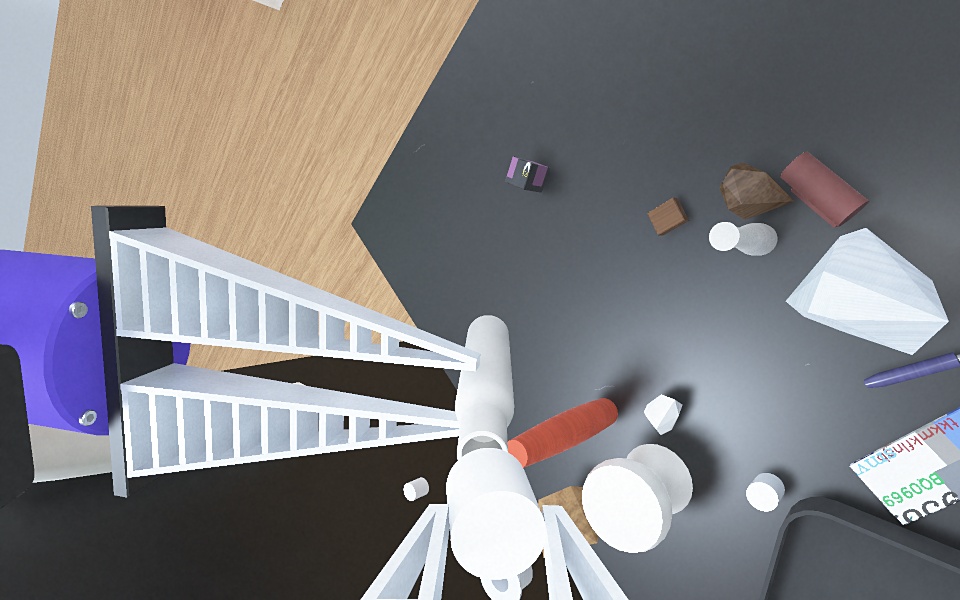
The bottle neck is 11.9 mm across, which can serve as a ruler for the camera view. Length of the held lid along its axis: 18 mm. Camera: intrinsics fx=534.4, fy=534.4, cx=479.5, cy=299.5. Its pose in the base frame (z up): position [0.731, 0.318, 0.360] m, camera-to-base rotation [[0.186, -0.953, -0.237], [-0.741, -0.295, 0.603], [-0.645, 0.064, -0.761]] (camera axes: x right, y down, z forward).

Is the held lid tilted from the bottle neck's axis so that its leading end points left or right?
left
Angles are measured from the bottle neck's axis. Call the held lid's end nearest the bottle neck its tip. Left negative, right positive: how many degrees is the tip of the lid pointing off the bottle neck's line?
-8°
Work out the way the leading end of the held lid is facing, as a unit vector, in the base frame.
[-0.11, 0.72, -0.69]
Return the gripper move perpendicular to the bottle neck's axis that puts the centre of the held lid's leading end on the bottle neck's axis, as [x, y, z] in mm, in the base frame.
[0.7, 1.0, 0.8]
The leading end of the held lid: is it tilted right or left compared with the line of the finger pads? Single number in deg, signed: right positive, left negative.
-8
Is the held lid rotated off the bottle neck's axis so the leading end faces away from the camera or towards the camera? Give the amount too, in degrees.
5 degrees away
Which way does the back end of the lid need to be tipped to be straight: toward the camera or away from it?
The back end needs to be tipped away from the camera.
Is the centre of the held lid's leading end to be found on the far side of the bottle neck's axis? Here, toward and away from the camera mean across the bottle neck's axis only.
yes
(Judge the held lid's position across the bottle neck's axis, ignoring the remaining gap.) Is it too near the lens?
No
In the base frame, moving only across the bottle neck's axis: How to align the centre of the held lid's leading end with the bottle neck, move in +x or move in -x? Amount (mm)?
0.7 mm +x
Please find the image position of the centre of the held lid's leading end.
[486, 485]
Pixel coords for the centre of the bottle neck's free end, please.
[482, 454]
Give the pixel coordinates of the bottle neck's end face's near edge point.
[483, 431]
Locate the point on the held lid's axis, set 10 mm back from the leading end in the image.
[492, 510]
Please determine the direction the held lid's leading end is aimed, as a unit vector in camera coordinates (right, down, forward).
[-0.11, -0.15, 0.98]
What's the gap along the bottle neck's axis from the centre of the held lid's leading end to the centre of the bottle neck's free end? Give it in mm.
11.0 mm
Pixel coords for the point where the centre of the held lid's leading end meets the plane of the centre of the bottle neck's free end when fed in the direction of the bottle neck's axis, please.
[487, 458]
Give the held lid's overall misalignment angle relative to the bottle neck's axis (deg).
9
